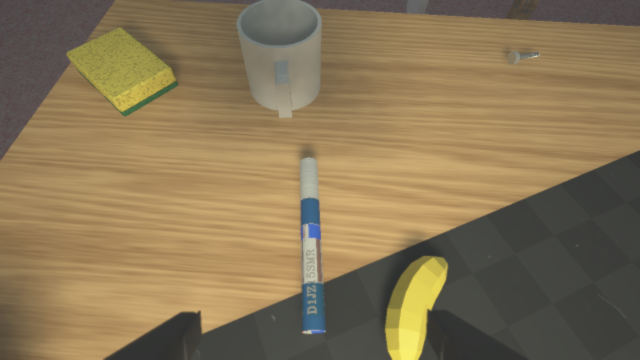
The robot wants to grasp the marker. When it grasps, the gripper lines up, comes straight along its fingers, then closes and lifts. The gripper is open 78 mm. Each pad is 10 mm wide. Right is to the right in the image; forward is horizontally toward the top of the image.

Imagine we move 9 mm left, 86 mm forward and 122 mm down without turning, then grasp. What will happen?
It's held firmly, and lifts cleanly.
